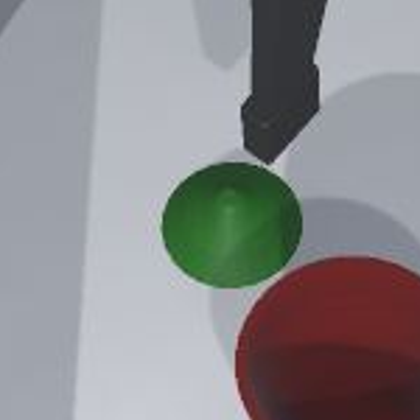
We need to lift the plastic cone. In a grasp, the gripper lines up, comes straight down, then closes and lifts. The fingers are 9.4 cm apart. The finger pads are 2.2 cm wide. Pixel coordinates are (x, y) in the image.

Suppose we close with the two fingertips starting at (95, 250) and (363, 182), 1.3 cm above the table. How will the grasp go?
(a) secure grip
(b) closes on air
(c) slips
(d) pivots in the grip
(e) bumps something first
c
